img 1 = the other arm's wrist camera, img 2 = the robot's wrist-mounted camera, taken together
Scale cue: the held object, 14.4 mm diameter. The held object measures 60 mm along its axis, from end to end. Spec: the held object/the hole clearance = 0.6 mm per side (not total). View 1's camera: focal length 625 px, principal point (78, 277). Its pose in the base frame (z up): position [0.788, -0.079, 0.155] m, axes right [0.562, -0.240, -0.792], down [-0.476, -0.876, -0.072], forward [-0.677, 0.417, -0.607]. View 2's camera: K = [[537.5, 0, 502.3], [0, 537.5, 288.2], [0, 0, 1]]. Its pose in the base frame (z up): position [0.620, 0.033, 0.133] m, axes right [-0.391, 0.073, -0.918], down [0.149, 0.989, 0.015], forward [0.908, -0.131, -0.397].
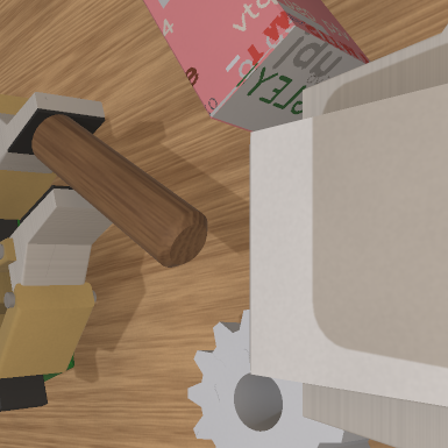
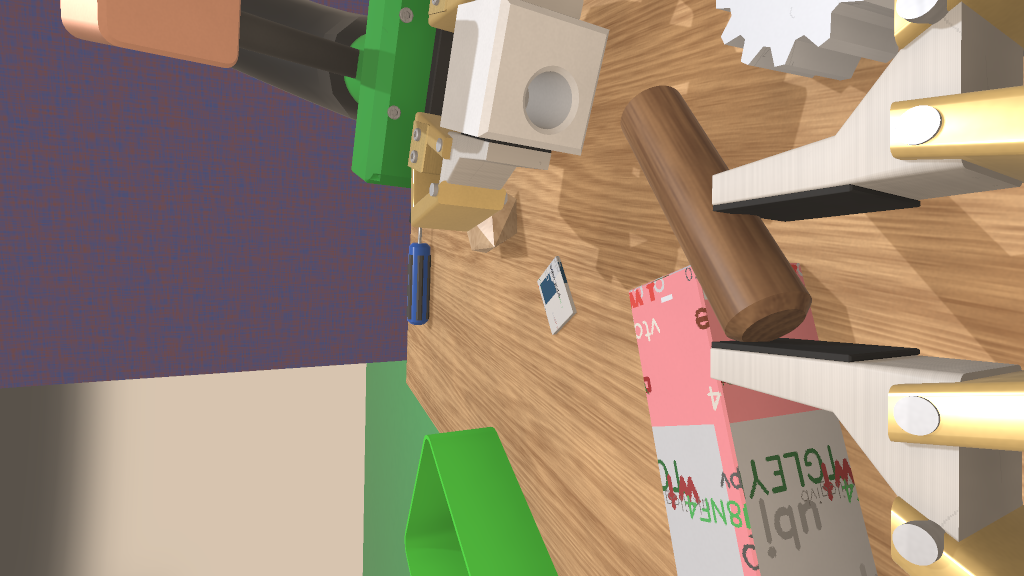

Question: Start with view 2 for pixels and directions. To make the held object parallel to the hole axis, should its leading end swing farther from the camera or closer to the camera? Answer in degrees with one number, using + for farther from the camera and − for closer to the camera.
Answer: -9.9

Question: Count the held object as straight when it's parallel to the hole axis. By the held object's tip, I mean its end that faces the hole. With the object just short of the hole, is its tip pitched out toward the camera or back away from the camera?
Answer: Back away from the camera

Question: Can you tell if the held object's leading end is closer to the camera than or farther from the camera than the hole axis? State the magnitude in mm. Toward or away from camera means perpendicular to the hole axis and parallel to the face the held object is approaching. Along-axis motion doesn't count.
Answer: 4.0 mm farther

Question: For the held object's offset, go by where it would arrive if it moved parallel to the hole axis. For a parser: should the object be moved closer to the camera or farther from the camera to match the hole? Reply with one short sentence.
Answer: It should be moved closer to the camera.

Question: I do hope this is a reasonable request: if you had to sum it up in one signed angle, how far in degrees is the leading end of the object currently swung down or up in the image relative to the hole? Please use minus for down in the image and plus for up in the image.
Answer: +32.1°

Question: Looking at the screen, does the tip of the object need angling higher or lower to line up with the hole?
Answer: Lower

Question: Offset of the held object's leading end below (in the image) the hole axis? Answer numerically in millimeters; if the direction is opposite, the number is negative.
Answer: -0.5
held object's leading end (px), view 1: (188, 244)
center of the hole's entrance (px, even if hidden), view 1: (322, 228)
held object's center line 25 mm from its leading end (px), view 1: (122, 192)
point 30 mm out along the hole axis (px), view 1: (195, 238)
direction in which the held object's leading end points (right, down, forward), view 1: [0.53, 0.54, -0.65]
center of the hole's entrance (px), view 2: (551, 101)
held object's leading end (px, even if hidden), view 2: (648, 108)
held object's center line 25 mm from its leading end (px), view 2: (691, 183)
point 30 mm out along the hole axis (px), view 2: (617, 107)
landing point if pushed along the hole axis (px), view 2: (563, 100)
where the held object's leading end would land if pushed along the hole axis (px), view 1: (336, 235)

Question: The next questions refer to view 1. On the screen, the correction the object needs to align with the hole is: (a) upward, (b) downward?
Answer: (a) upward

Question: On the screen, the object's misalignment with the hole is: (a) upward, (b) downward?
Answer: (b) downward
